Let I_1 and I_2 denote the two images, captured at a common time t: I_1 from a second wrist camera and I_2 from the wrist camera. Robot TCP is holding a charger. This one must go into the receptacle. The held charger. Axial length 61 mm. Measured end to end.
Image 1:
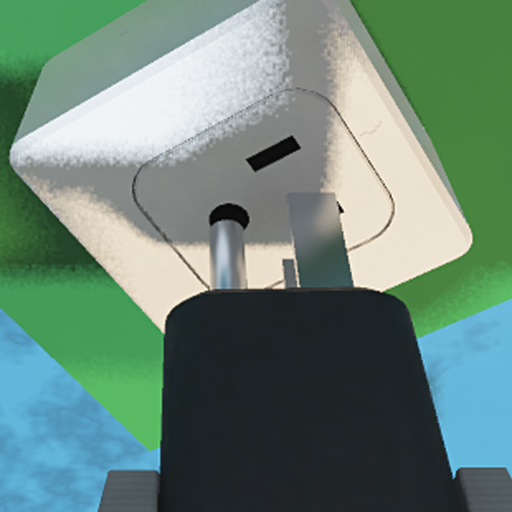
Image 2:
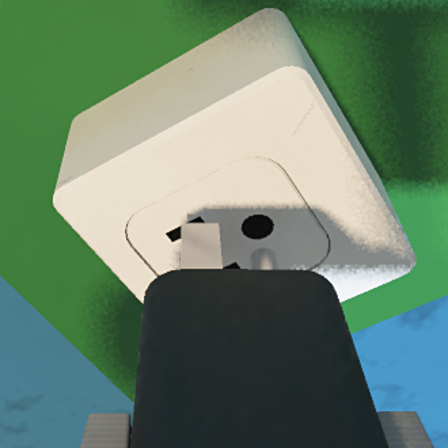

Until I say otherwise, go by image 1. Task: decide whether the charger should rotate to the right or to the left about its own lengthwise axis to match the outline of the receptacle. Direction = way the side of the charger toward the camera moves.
Left

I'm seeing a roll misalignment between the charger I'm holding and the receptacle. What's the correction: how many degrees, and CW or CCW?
32° CCW

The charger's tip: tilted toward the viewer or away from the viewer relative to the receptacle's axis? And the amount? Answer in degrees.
8° toward

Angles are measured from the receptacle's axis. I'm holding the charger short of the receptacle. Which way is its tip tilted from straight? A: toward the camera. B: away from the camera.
A

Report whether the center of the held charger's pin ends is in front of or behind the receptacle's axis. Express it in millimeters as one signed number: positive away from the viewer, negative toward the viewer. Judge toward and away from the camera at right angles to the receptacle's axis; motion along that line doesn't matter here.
0.8

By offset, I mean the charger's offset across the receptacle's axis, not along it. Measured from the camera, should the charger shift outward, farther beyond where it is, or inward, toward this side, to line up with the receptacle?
Inward
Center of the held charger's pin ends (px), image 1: (269, 229)
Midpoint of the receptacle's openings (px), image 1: (264, 202)
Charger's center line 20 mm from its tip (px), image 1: (282, 354)
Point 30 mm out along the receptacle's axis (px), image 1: (280, 367)
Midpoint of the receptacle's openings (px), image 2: (228, 240)
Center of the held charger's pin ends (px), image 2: (229, 257)
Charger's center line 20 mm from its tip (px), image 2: (237, 338)
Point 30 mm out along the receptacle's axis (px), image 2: (245, 382)
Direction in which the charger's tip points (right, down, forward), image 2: [0.01, -0.40, 0.92]
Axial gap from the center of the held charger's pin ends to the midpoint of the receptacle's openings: 5.2 mm
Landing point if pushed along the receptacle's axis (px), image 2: (226, 237)
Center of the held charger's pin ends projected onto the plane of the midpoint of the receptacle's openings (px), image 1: (267, 206)
